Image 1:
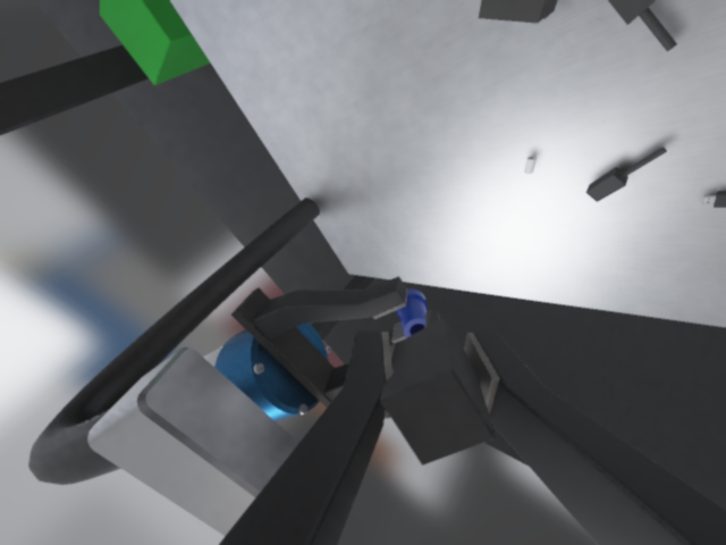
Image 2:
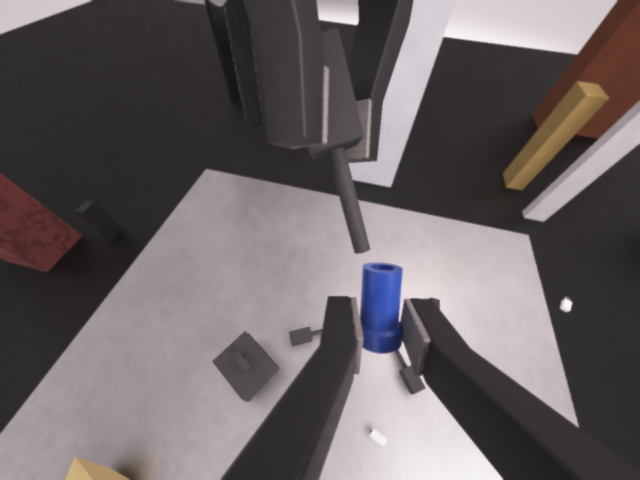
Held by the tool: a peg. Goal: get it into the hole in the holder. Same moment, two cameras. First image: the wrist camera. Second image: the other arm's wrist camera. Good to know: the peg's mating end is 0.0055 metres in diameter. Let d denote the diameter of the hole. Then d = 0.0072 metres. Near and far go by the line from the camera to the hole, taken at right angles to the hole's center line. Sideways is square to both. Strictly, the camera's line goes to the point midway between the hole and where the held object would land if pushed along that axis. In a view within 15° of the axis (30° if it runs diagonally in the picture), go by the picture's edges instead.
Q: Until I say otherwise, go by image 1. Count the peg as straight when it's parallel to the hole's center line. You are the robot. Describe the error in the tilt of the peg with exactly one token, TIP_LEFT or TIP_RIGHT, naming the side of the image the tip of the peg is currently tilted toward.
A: TIP_RIGHT
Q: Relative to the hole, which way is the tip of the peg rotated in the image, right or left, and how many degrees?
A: Right, 7 degrees
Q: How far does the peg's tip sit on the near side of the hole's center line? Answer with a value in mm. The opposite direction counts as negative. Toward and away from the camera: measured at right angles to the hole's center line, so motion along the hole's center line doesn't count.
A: 7.0
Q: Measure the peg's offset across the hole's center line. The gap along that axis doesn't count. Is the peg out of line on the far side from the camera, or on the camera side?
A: On the camera side, 7.0 mm.
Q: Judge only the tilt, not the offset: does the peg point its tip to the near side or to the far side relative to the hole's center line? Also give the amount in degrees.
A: Far side, 16°
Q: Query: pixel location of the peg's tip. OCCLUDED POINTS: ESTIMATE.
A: (432, 315)
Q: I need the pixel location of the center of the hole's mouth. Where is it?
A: (418, 330)
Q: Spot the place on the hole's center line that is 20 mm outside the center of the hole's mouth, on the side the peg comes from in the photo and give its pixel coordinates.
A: (427, 364)
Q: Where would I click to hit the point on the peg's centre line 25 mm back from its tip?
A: (433, 342)
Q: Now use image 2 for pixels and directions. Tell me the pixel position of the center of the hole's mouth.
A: (382, 267)
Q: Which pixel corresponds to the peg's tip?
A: (362, 250)
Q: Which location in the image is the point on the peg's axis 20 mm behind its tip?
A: (346, 192)
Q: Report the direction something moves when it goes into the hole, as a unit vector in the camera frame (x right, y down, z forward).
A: [-0.03, 0.99, 0.17]
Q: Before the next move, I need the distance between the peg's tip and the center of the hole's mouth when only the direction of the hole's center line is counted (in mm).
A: 3.1 mm
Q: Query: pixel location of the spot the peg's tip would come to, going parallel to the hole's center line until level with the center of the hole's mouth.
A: (361, 259)
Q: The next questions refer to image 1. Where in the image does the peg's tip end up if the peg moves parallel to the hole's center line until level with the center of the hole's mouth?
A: (430, 311)
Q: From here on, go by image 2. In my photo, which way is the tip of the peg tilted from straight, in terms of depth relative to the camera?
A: Away from the camera
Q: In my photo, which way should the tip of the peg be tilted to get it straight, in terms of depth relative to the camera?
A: Toward the camera
